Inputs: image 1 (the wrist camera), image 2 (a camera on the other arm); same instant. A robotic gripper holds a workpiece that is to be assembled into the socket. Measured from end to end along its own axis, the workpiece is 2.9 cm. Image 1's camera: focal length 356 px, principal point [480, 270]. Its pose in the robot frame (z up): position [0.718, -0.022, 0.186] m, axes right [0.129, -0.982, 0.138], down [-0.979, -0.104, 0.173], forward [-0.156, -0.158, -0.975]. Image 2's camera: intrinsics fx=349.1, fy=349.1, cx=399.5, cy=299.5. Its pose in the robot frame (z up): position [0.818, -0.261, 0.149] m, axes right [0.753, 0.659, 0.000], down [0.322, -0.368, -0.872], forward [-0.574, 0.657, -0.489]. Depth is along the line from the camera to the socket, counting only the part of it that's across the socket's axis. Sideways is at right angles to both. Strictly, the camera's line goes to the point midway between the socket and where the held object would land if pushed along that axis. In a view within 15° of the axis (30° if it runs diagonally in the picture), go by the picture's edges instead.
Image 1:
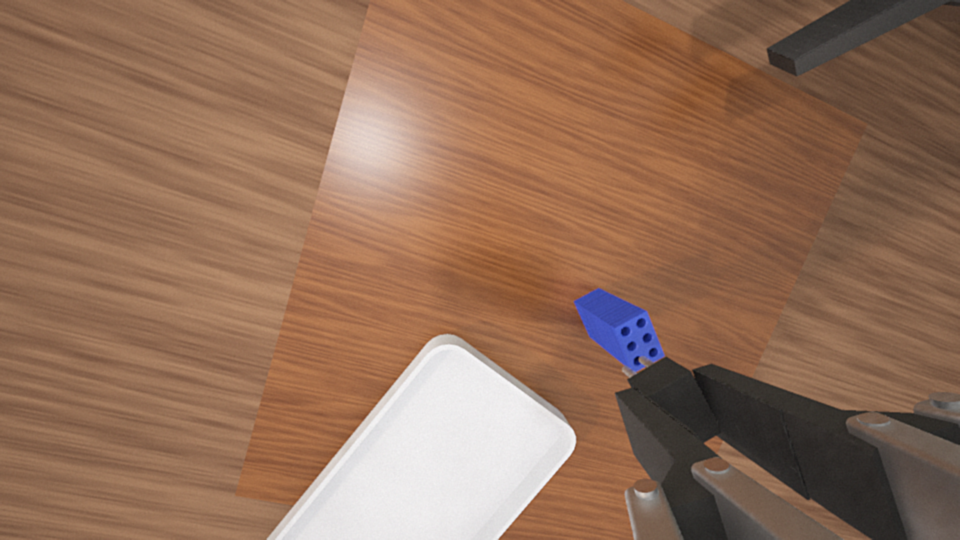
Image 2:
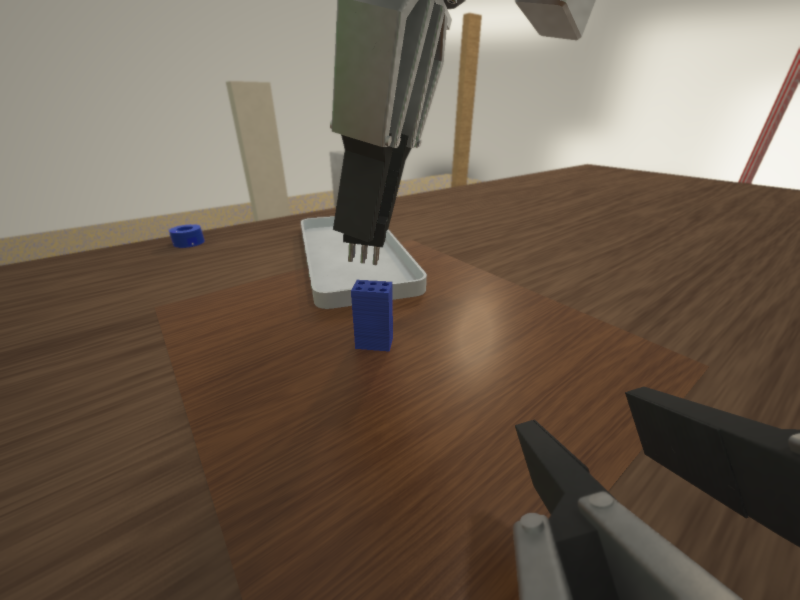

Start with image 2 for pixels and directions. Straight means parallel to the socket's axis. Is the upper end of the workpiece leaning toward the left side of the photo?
No
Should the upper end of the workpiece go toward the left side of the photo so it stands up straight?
Yes
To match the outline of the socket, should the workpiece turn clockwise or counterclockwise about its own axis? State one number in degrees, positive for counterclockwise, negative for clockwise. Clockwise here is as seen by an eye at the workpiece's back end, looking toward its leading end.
-3
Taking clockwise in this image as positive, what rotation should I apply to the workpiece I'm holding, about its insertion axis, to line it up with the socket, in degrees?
+3°
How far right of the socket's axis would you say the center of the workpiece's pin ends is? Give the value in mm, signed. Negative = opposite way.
-5
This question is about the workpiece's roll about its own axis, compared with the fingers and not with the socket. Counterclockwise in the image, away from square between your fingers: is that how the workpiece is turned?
Yes
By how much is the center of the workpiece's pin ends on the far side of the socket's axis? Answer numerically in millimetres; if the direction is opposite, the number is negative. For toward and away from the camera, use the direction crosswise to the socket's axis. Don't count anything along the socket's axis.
12
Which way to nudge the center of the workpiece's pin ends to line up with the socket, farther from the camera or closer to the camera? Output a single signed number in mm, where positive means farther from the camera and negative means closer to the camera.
-12
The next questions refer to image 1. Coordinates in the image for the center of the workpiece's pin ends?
[642, 380]
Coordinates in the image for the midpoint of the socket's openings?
[640, 342]
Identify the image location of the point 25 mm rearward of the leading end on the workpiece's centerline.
[679, 409]
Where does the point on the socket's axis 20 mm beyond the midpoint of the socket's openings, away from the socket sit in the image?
[669, 361]
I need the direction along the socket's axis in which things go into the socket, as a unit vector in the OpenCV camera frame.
[-0.14, -0.17, 0.98]
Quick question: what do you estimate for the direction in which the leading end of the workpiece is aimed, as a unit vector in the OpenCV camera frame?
[-0.05, -0.10, 0.99]
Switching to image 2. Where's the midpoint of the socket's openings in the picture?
[372, 286]
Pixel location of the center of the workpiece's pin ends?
[363, 260]
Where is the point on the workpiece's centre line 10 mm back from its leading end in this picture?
[364, 246]
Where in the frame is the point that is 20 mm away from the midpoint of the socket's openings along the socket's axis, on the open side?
[370, 257]
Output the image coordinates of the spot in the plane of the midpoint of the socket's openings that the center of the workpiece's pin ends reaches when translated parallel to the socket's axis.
[364, 278]
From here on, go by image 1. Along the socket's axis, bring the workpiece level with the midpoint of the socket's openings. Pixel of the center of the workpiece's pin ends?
[625, 366]
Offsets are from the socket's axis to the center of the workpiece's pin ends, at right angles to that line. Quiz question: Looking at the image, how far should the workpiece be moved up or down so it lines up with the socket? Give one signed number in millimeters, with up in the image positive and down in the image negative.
+13 mm
